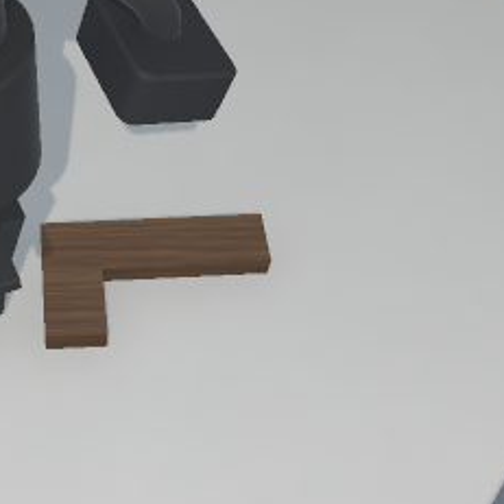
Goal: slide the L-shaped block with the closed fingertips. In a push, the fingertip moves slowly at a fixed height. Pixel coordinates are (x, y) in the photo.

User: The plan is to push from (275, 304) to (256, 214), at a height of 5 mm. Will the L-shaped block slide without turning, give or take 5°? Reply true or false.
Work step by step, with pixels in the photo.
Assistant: In the photo, it goes mostly up.
The center of mass is at (134, 262).
The push's line passes right of the center of mass.
Pushing up, right of the center of mass, turns it counterclockwise.
Answer: false
